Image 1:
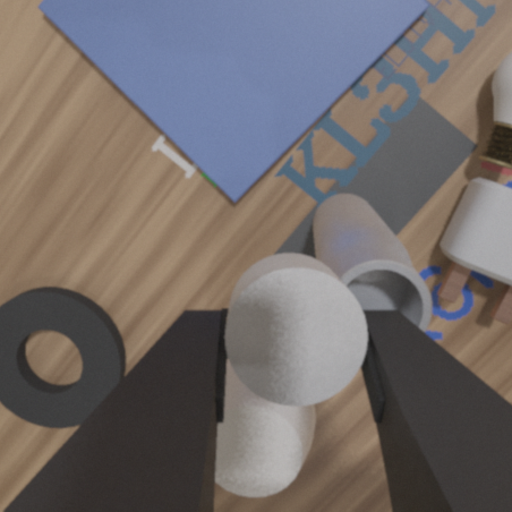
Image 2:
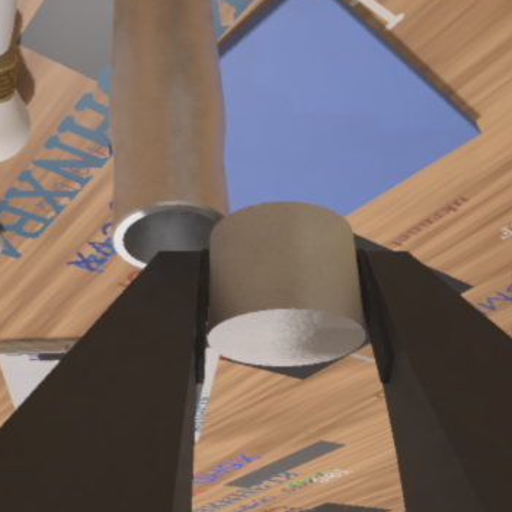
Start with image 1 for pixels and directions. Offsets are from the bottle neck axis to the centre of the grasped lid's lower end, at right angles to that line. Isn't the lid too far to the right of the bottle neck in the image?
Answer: No
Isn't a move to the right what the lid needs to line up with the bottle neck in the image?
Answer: Yes
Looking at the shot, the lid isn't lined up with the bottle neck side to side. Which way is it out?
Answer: Left
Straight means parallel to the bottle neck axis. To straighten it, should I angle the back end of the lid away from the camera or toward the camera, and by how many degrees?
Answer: Away from the camera, 4 degrees
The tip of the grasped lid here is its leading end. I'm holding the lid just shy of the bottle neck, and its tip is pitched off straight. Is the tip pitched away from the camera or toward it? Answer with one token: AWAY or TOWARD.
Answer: AWAY
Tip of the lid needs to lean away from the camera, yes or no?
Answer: No
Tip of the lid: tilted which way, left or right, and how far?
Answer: 6° to the left
